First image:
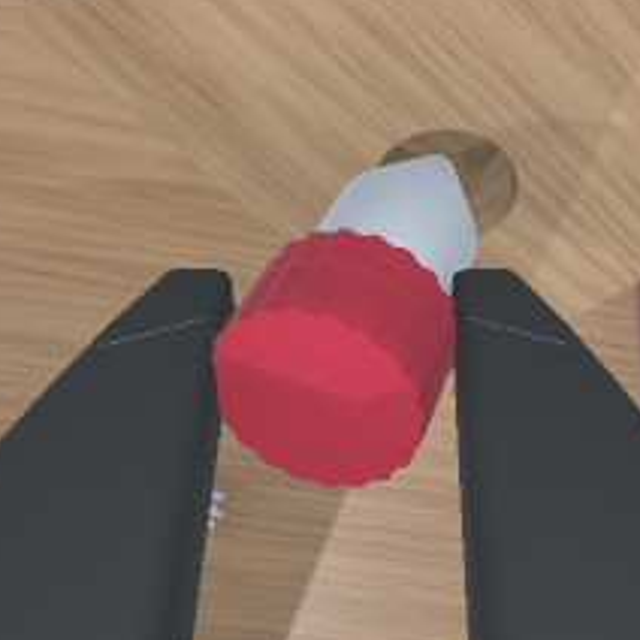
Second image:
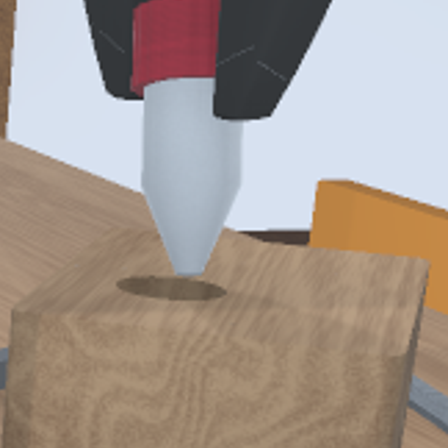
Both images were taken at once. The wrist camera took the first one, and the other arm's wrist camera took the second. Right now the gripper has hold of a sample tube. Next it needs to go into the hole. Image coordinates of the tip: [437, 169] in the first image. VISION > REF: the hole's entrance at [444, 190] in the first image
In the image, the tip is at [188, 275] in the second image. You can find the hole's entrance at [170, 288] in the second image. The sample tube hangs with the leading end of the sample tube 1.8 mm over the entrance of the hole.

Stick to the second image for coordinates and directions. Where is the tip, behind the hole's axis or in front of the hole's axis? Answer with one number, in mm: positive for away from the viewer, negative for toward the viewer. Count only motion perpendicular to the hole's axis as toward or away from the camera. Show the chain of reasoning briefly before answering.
The second image: tip at [188, 275], hole at [170, 288]
The first image: tip at [437, 169], hole at [444, 190]
Let g be the gap along the axis, d the offset away from the second image's camera, and s the offset to the right in the second image
s ≈ 3.0 mm
In the second image it looks 2.6 mm out along the axis: 0.98 g + 0.21 d = 2.6
In the first image it looks -0.7 mm across the axis (right is positive): -0.7 d + 0.71 s = -0.7
Solving: g = 1.8 mm, d = 4.0 mm
Answer: +4.0
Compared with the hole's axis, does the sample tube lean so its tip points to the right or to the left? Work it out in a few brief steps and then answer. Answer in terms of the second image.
Tip at [188, 275]
30 mm back along its center line: [192, 112]
If it were straight, that would be at [207, 110]
The difference has a component of 13.9 px to the left
At about 5.6 px/mm, that's 13.9 / 5.6 = 2.5 mm
Its rear end leans asin(2.5 / 30) = 5° that way, so its tip points to the right
Answer: Right
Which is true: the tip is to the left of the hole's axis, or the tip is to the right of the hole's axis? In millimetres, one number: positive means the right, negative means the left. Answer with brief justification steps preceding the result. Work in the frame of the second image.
Tip at [188, 275], hole at [170, 288]
Gap along the axis ≈ 1.8 mm
Pushed straight in, it lands at [187, 284]
Its miss has a component of 16.5 px to the right
Scale that way ≈ 5.52 px/mm
Offset = 16.5 / 5.52 = 3.0 mm
Answer: +3.0
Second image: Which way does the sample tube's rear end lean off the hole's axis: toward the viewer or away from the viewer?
Away
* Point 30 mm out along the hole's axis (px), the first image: [453, 348]
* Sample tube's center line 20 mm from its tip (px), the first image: [395, 248]
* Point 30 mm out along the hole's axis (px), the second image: [188, 122]
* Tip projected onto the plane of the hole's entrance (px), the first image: [437, 161]
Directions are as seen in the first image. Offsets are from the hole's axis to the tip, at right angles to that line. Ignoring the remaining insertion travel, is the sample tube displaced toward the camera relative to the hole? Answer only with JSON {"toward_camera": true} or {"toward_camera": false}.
{"toward_camera": true}
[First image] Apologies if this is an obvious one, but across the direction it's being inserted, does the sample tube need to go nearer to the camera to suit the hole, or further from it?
further
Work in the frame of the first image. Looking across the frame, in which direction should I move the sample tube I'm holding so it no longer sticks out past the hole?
To the right.
